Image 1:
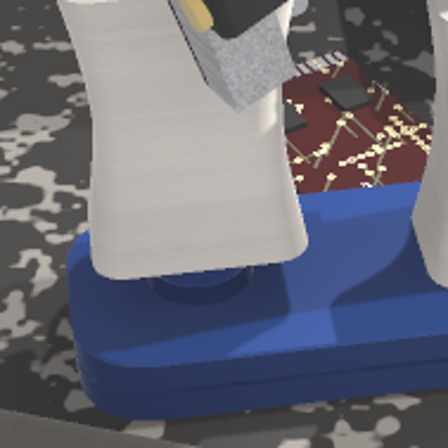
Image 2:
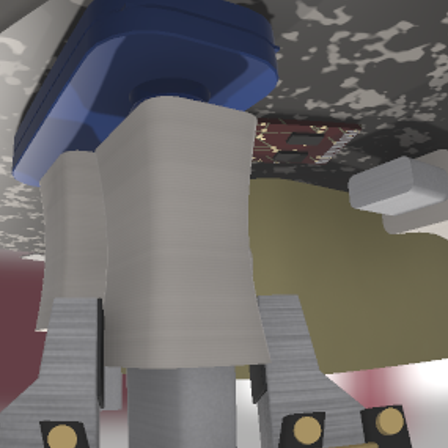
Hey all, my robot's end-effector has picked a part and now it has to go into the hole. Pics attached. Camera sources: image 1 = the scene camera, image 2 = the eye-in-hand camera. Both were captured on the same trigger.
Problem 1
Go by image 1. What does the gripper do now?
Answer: It's lined up and straight, so slide it straight in.
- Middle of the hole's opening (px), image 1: (200, 271)
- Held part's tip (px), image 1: (198, 255)
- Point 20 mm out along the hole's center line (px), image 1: (190, 161)
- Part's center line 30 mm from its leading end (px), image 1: (183, 82)
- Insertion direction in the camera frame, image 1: [0.04, 0.67, 0.74]
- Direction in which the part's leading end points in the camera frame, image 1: [0.04, 0.67, 0.74]
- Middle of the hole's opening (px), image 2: (169, 97)
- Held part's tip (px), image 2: (170, 110)
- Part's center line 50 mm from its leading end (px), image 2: (176, 368)
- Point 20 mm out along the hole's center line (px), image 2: (172, 191)
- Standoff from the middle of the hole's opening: 3.0 mm
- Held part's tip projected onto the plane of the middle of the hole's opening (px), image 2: (170, 97)
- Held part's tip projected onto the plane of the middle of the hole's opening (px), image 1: (200, 271)
